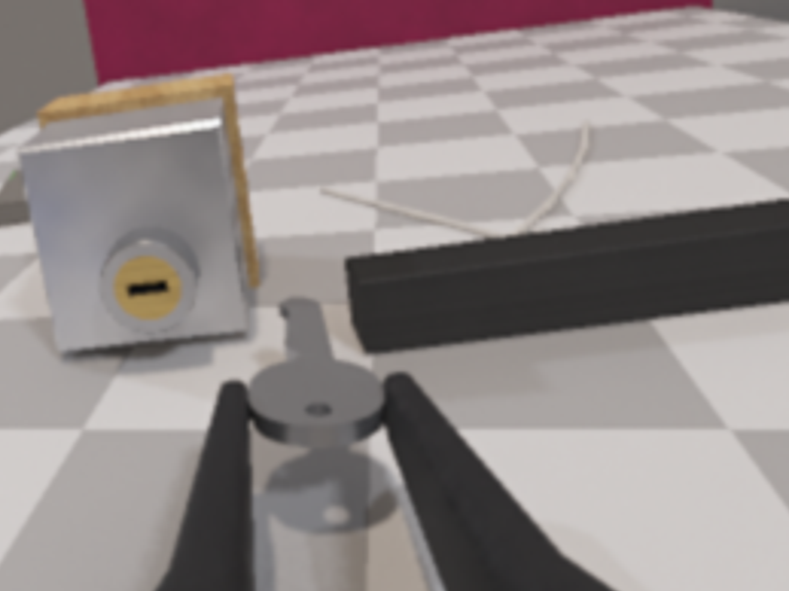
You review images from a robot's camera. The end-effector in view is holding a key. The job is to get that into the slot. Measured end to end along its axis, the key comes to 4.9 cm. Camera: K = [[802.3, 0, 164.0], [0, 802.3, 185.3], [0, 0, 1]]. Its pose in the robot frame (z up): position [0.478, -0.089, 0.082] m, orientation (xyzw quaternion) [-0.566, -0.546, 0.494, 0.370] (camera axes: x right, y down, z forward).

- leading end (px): [296, 303]
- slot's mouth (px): [147, 288]
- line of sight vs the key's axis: 23°
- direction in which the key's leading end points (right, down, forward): [0.09, -0.25, 0.97]
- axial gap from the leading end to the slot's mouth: 7.4 mm
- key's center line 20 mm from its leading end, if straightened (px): [305, 347]
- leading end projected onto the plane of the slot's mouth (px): [294, 289]
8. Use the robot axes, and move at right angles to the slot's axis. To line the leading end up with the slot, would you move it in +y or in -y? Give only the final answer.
-y
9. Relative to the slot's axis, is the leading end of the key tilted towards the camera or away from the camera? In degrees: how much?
0°
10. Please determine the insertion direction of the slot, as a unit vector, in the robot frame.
[-1.00, 0.00, 0.00]
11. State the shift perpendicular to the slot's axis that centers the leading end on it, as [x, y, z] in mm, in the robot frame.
[0.0, -31.1, 4.1]
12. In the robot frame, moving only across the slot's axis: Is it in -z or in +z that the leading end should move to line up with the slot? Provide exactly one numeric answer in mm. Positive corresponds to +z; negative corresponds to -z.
4.1
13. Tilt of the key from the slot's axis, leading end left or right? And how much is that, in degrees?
0°
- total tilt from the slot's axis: 0°
